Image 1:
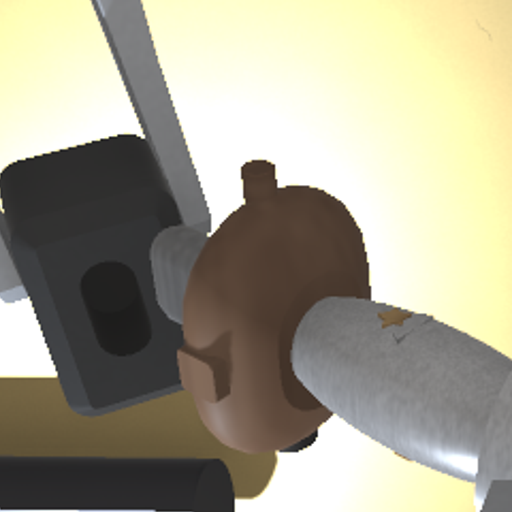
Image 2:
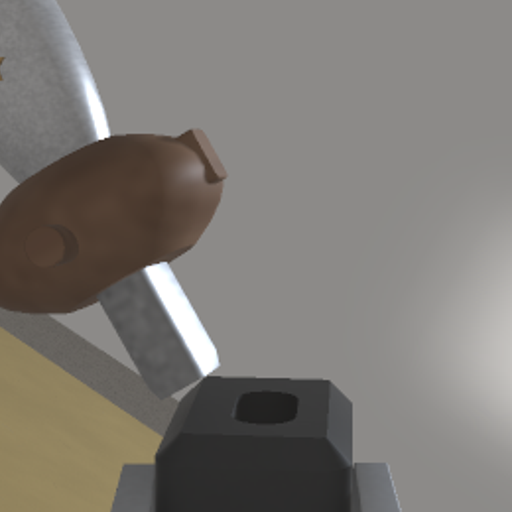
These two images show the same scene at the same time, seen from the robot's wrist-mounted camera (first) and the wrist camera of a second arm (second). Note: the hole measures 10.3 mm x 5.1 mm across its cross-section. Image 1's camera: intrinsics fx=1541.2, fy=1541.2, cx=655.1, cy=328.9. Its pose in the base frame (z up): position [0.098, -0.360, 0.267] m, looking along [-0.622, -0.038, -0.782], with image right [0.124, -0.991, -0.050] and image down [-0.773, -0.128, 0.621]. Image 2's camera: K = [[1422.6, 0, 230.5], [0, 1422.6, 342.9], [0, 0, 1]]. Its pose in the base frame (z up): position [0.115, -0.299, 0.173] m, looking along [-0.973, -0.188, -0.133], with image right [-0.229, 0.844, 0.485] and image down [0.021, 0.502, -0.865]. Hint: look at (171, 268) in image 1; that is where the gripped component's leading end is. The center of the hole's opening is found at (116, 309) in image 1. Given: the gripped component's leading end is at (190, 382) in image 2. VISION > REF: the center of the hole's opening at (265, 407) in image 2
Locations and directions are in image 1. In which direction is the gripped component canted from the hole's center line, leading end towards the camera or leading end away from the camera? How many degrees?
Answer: Towards, 10 degrees
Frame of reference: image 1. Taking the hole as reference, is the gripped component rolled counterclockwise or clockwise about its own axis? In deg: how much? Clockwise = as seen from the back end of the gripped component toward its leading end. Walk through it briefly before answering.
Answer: Across its leading end, its midline runs from (165, 229) to (176, 307)
Matched to the hole, that would run from (161, 231) to (180, 305)
So it's rolled about 6° clockwise
Answer: Clockwise, 6 degrees
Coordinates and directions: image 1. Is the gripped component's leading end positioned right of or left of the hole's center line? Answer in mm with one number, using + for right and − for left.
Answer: 5.8
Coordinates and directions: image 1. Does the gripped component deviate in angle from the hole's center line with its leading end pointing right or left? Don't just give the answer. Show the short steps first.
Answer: Leading end at (171, 268)
30 mm back along its center line: (417, 386)
If it were straight, that would be at (237, 434)
The difference has a component of 192.3 px right
At about 12.65 px/mm, that's 192.3 / 12.65 = 15.2 mm
Its back end leans asin(15.2 / 30) = 30° that way, so its leading end points left
Answer: Left
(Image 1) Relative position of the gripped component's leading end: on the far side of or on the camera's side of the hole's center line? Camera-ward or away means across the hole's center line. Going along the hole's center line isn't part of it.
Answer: Camera's side
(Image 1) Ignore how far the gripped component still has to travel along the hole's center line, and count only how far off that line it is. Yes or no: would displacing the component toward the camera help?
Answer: No
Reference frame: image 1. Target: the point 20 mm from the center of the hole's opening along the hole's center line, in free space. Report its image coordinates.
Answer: (150, 415)
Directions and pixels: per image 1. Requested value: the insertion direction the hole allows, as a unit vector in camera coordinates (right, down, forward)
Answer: [-0.42, -0.46, 0.79]
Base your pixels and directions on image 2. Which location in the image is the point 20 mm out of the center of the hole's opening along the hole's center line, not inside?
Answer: (269, 158)
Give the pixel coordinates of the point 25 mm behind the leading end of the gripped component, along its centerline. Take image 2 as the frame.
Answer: (33, 102)
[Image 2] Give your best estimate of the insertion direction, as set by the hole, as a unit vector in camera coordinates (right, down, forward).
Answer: [-0.01, 0.98, 0.22]
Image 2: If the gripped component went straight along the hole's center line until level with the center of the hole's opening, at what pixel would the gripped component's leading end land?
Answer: (190, 418)
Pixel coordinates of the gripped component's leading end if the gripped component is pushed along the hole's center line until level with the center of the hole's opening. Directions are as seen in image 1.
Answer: (165, 256)
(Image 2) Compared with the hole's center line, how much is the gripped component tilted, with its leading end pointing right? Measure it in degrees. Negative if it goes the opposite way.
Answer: 30
